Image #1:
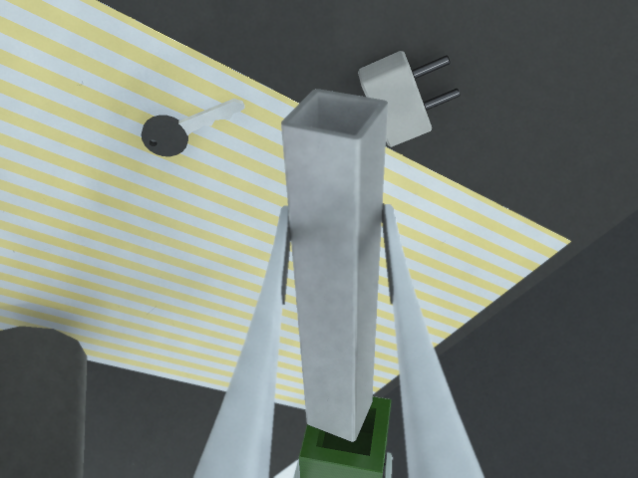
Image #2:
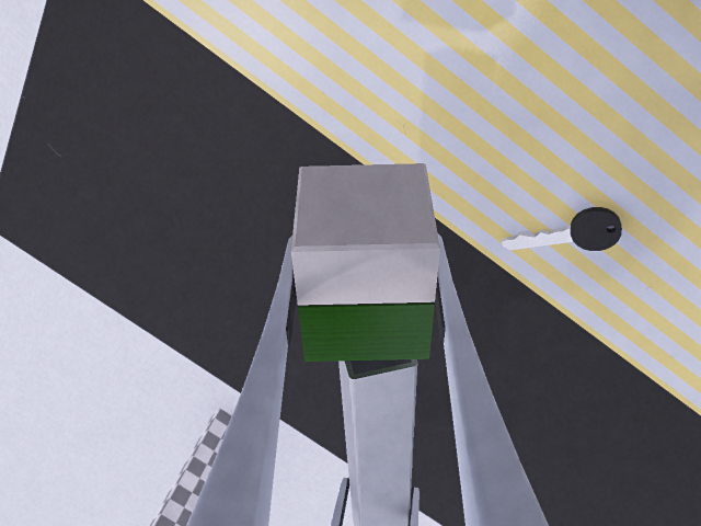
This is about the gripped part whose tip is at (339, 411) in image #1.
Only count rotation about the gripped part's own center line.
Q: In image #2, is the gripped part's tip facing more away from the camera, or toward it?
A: Toward
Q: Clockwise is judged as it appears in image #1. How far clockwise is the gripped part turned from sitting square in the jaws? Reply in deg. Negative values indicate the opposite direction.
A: +23
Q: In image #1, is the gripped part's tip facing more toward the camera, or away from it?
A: Away
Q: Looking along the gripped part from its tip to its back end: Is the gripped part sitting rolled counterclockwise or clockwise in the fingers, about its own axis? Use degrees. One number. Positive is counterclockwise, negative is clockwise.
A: +23
